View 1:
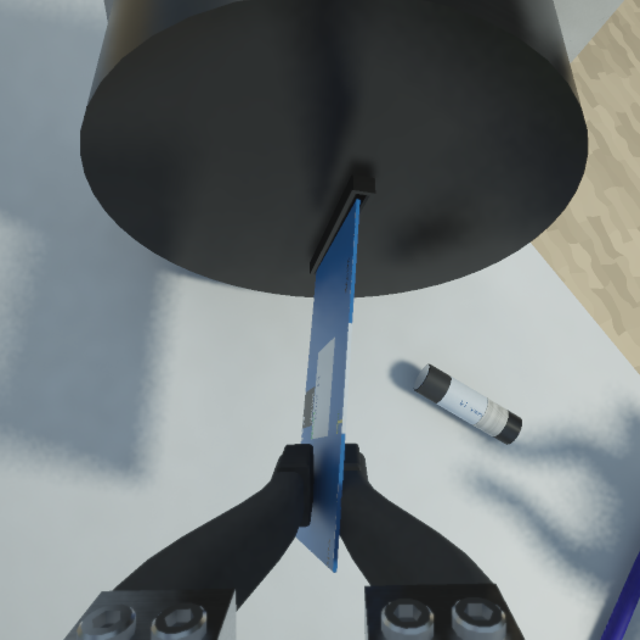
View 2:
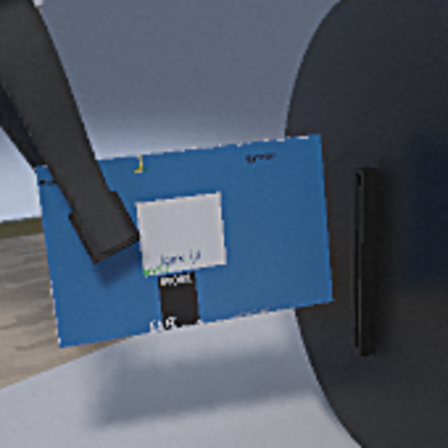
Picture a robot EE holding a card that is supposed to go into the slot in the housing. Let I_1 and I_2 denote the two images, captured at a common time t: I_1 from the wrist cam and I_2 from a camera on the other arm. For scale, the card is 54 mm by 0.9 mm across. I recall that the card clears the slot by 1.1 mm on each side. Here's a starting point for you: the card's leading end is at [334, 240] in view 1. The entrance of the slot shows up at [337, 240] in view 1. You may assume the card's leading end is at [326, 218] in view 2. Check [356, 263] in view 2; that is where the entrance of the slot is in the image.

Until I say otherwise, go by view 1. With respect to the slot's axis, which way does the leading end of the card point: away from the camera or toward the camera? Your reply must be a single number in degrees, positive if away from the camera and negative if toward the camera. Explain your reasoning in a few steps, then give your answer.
Leading end at [334, 240]
50 mm back along its center line: [321, 404]
If it were straight, that would be at [335, 403]
The difference has a component of 2.0 px away from the camera
At about 0.67 px/mm, that's 2.0 / 0.67 = 3.0 mm
Its rear end leans asin(3.0 / 50) = 3° that way, so its leading end points toward the camera
Final answer: -3
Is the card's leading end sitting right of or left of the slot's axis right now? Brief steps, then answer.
Leading end at [334, 240], slot at [337, 240]
Gap along the axis ≈ 8.2 mm
Pushed straight in, it lands at [334, 218]
Its miss has a component of 3.0 px left
Scale that way ≈ 3.0 px/mm
Offset = 3.0 / 3.0 = 1.0 mm
Final answer: left
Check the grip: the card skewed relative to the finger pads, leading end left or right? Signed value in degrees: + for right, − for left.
4
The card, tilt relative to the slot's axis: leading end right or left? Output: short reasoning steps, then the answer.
Leading end at [334, 240]
50 mm back along its center line: [321, 404]
If it were straight, that would be at [335, 403]
The difference has a component of 14.0 px left
At about 3.64 px/mm, that's 14.0 / 3.64 = 3.8 mm
Its rear end leans asin(3.8 / 50) = 4° that way, so its leading end points right
Final answer: right
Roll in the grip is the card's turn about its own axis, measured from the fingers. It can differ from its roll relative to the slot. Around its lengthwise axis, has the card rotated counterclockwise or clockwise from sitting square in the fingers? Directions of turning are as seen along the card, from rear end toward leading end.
clockwise
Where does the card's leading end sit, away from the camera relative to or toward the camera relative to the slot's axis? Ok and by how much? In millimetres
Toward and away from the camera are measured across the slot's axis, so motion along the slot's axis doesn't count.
toward, 14.8 mm
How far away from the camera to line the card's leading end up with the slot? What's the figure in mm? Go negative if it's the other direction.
14.8
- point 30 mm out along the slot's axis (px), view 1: [338, 322]
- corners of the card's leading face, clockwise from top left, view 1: [355, 201], [358, 201], [319, 270], [317, 269]
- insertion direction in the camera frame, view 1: [-0.02, -0.92, 0.40]
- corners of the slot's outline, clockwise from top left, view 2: [355, 174], [359, 176], [357, 349], [352, 346]
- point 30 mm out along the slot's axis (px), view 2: [267, 271]
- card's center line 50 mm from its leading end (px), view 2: [170, 241]
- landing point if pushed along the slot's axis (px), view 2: [350, 217]
